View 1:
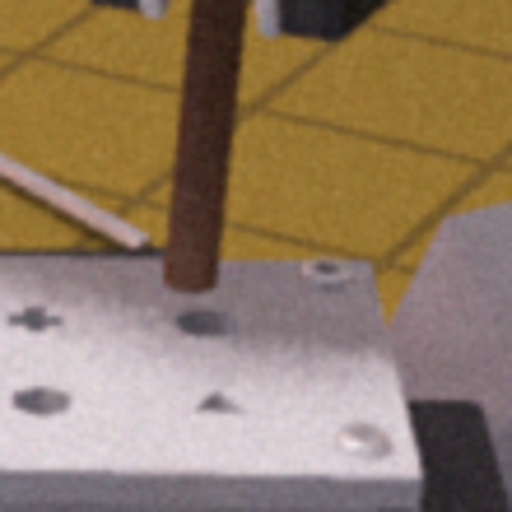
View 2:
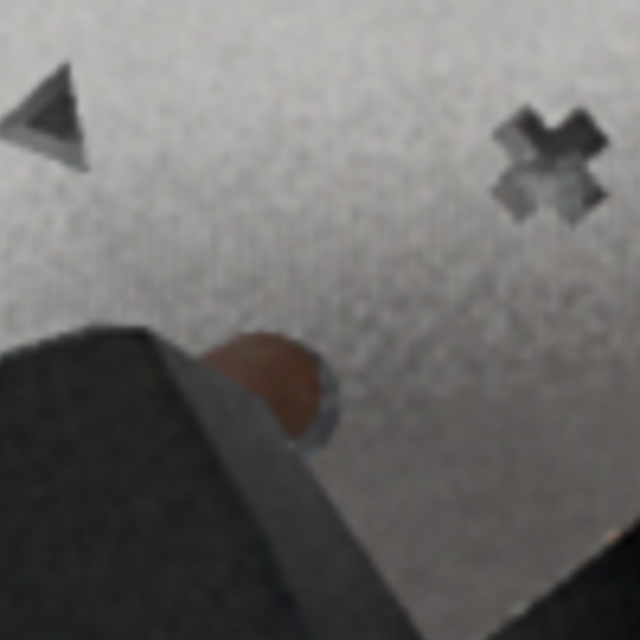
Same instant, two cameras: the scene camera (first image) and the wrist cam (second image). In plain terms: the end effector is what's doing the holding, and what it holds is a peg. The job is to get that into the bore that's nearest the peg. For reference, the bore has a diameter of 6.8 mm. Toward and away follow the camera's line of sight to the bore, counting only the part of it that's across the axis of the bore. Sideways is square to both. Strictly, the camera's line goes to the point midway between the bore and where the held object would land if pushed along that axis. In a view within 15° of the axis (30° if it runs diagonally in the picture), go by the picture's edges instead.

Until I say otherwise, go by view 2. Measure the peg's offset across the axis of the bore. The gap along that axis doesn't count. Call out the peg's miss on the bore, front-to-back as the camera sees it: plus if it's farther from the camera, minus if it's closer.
-2 mm

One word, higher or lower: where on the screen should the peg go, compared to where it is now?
lower
